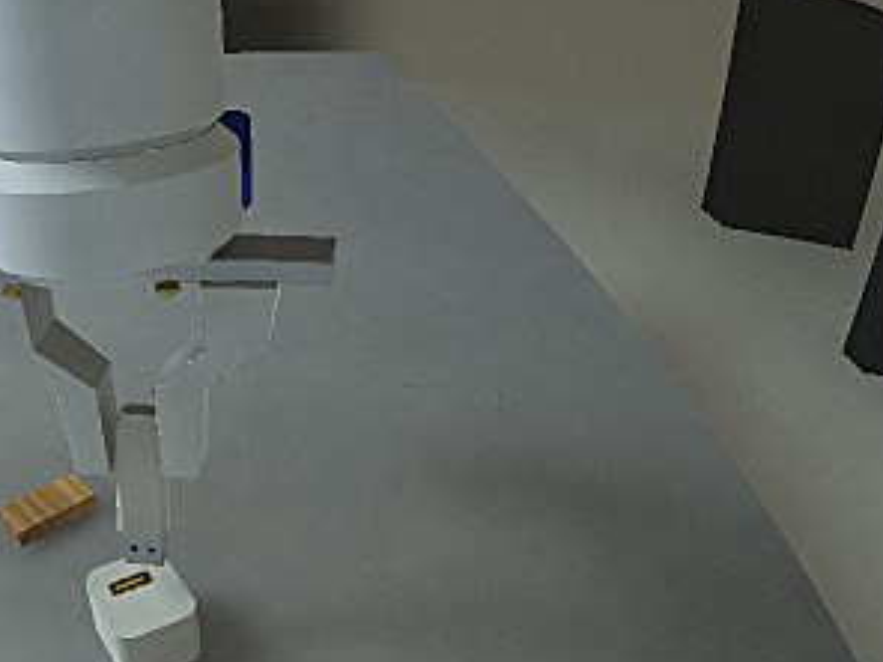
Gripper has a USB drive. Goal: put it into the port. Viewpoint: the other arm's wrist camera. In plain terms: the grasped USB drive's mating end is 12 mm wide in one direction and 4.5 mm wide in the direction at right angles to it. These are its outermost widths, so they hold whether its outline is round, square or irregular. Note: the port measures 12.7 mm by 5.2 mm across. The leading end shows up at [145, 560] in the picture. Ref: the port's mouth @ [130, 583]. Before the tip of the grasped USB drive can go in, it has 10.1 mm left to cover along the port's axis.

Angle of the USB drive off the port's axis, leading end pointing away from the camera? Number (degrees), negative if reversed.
-3.1
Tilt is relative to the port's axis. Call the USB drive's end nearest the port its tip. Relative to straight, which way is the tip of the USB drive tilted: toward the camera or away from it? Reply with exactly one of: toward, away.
toward
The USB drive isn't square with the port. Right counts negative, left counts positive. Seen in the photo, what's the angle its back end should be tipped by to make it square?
5.4°
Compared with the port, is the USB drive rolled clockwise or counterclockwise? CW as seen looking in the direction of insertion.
Clockwise
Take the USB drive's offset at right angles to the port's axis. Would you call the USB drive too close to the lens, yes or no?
Yes
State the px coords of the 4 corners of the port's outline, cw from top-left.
[108, 585], [146, 570], [153, 580], [114, 595]
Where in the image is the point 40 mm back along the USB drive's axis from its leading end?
[141, 442]
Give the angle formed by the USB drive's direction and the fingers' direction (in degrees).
6.2 degrees
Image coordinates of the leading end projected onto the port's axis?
[126, 558]
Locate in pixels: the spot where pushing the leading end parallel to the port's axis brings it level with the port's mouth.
[148, 585]
